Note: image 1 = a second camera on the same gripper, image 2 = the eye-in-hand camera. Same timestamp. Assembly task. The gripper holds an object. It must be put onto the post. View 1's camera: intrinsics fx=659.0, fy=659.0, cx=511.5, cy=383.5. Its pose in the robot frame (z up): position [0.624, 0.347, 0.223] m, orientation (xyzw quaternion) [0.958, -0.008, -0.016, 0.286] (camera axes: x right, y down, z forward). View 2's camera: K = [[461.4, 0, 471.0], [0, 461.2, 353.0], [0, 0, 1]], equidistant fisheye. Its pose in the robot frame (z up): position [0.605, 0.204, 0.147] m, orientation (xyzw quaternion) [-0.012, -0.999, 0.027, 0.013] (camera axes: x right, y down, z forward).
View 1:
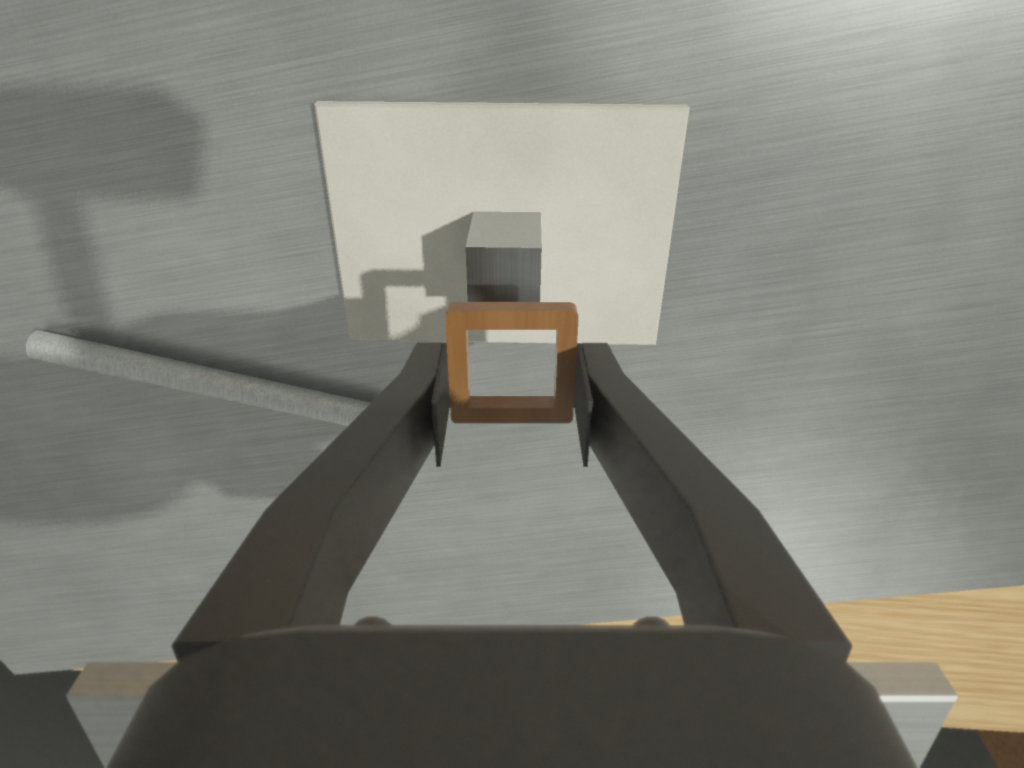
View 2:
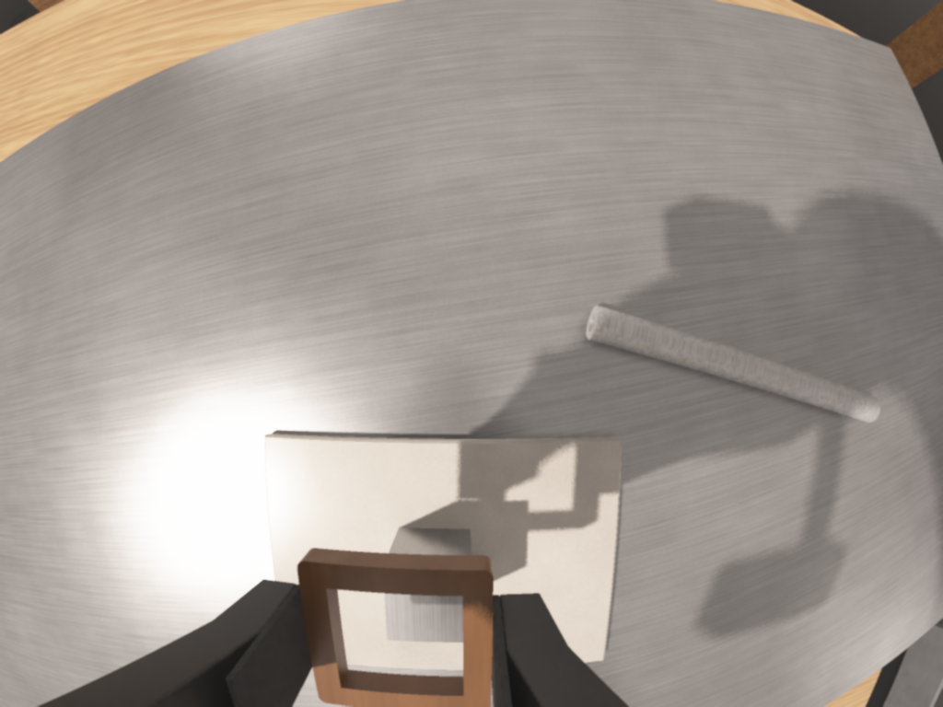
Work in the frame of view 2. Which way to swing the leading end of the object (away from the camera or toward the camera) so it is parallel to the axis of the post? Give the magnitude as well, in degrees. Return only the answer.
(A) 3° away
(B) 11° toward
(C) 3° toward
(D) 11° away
A
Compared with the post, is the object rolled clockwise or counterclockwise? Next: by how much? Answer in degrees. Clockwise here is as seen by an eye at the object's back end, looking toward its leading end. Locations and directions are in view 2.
0°
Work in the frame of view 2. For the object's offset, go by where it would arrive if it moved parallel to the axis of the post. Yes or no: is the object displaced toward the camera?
Yes
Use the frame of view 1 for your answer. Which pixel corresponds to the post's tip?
[503, 282]
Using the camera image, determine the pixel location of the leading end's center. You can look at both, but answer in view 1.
[512, 359]
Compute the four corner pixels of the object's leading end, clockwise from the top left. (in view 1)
[447, 301], [576, 301], [571, 411], [452, 411]
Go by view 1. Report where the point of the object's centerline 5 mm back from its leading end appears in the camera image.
[512, 367]
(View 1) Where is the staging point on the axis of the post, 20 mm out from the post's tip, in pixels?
[501, 312]
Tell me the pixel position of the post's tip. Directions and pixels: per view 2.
[428, 606]
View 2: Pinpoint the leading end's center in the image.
[401, 629]
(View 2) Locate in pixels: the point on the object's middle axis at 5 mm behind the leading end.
[397, 643]
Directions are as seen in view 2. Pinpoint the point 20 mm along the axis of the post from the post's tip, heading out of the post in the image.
[423, 647]
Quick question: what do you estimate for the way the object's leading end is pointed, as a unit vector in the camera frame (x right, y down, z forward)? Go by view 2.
[0.00, 0.00, 1.00]
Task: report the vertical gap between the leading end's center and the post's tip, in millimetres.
28.6
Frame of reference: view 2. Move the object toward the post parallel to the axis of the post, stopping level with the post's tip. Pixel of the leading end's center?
[414, 572]
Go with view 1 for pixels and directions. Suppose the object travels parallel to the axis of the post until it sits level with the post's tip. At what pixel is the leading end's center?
[514, 312]
